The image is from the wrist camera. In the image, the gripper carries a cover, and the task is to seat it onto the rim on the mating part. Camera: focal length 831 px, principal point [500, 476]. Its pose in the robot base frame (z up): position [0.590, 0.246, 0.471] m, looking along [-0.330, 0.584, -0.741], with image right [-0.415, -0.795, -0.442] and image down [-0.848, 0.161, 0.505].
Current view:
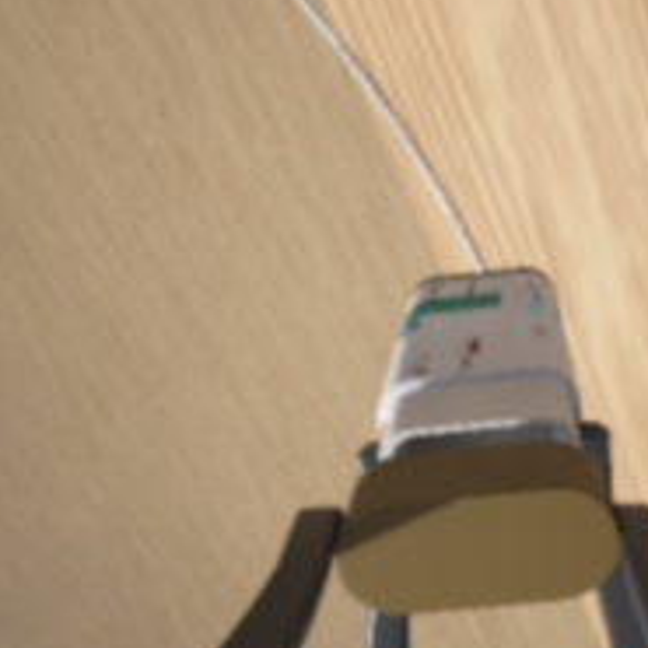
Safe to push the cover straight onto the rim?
Yes. It's lined up and straight, so guide it straight on.
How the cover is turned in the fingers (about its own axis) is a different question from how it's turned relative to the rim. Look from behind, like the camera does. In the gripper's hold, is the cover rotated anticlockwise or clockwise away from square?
It's rotated anticlockwise by 5 degrees.
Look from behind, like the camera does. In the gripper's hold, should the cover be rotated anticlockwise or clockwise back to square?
It should be rotated clockwise by 5 degrees.
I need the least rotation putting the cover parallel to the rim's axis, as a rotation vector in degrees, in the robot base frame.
[0, 0, 0]
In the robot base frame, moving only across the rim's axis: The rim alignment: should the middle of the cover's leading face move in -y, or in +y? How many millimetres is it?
0.0 mm
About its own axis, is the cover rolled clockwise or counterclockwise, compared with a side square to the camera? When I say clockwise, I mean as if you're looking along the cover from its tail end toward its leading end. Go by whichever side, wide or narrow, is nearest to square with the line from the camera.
Counterclockwise
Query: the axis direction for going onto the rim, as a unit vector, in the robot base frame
[0.13, 0.44, -0.89]
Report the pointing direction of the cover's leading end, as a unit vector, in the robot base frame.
[0.13, 0.44, -0.89]
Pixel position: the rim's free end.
[479, 460]
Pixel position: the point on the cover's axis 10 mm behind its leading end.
[477, 529]
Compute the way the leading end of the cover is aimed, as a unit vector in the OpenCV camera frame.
[-0.01, -0.48, 0.88]
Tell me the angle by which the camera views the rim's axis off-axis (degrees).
28°
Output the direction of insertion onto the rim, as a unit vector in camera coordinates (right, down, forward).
[-0.01, -0.48, 0.88]
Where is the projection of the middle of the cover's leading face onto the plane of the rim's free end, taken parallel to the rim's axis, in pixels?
[479, 459]
